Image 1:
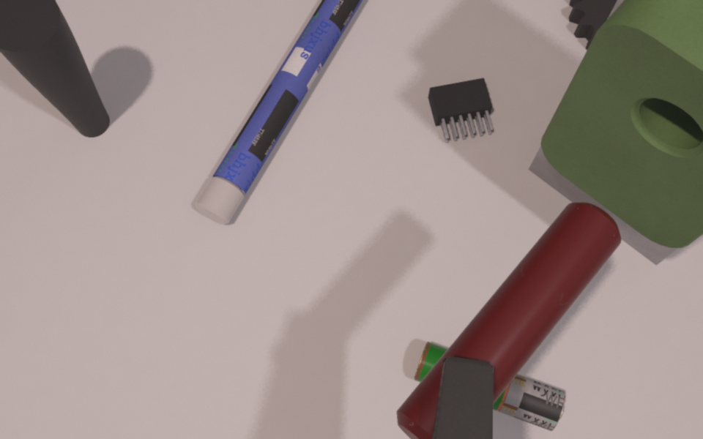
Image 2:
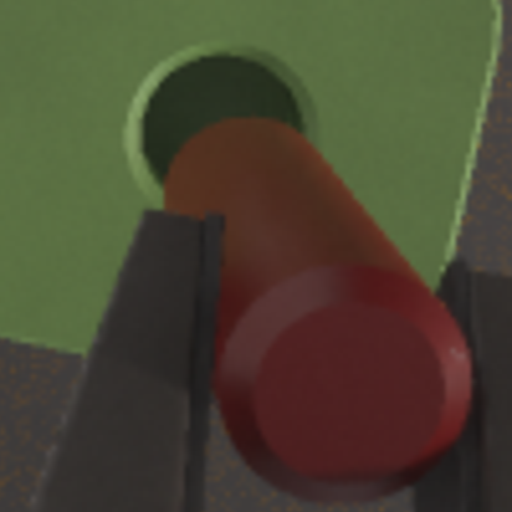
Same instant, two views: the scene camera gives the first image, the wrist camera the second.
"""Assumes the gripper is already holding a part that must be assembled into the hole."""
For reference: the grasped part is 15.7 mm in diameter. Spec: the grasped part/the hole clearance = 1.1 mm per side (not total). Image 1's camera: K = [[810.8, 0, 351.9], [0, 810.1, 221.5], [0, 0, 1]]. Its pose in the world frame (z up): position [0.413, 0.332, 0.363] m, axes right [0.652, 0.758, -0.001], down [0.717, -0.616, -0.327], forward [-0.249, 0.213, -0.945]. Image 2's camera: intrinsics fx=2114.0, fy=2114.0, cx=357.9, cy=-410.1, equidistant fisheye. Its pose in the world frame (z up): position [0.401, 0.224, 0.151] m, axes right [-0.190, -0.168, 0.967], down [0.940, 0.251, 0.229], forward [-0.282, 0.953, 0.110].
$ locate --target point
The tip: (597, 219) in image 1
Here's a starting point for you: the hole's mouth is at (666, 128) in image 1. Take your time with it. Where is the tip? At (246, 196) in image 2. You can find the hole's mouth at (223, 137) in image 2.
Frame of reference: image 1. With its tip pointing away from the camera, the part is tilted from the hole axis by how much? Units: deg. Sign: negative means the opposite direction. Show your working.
If it were straight, the part would be seen about 65° from end-on
It's seen about 64° from end-on
Its back end leans 65 - 64 = 1° closer to the camera, so its tip points farther from the camera
So: 1
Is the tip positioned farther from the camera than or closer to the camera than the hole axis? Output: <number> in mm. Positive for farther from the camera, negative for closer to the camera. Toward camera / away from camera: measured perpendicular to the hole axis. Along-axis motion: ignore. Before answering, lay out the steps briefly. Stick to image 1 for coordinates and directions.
Tip at (597, 219), hole at (666, 128)
Gap along the axis ≈ 31.9 mm
Pushed straight in, it lands at (669, 130)
Its miss has a component of 0.1 px farther from the camera
Scale that way ≈ 2.22 px/mm
Offset = 0.1 / 2.22 = 0.0 mm
So: 0.0
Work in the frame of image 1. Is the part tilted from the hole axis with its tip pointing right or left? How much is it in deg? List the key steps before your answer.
Tip at (597, 219)
50 mm back along its center line: (472, 373)
If it were straight, that would be at (472, 373)
The difference has a component of 0.0 px left
At about 4.44 px/mm, that's 0.0 / 4.44 = 0.0 mm
Its back end leans asin(0.0 / 50) = 0° that way
So: 0°
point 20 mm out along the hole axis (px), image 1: (622, 183)
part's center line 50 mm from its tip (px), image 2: (310, 319)
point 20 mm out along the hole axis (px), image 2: (238, 167)
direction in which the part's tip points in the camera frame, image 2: [-0.14, 0.11, 0.98]
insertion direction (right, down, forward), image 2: [-0.14, 0.11, 0.98]
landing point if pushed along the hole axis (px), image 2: (221, 145)
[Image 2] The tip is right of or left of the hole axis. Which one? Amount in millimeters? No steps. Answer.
left, 0.2 mm
